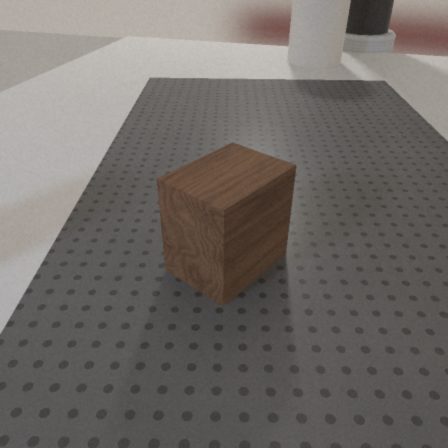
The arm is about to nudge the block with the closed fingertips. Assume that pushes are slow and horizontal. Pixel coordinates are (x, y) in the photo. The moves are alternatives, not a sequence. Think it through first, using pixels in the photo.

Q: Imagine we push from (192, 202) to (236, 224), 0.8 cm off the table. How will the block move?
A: Center of mass: (228, 219)
Looking along the push, its line passes 1.9 cm left of the center of mass.
Pushing on the left turns it clockwise.
Answer: It slides, and turns clockwise by about 15° (seen from above).

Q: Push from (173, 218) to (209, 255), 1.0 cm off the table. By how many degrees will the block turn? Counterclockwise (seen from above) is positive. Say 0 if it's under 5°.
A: Center of mass: (228, 219)
Looking along the push, its line passes 1.1 cm right of the center of mass.
Pushing on the right turns it counterclockwise.
Answer: 29

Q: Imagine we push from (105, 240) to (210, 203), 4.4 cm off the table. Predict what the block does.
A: Center of mass: (228, 219)
Looking along the push, its line passes 1.1 cm right of the center of mass.
Pushing on the right turns it counterclockwise.
Answer: It slides, and turns counterclockwise by about 10° (seen from above).

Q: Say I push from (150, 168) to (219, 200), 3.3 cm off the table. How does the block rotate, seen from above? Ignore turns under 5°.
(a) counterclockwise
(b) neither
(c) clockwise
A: Center of mass: (228, 219)
The line of the push goes through the center of mass.
That leaves almost no lever to turn it.
Answer: b

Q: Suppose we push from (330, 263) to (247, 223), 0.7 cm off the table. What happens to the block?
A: Center of mass: (228, 219)
Looking along the push, its line passes 2.4 cm right of the center of mass.
Pushing on the right turns it counterclockwise.
Answer: It slides, and turns counterclockwise by about 40° (seen from above).

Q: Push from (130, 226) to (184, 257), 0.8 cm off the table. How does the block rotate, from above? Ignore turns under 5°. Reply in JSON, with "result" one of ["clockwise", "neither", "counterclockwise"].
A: Center of mass: (228, 219)
Looking along the push, its line passes 1.8 cm right of the center of mass.
Pushing on the right turns it counterclockwise.
Answer: {"result": "counterclockwise"}
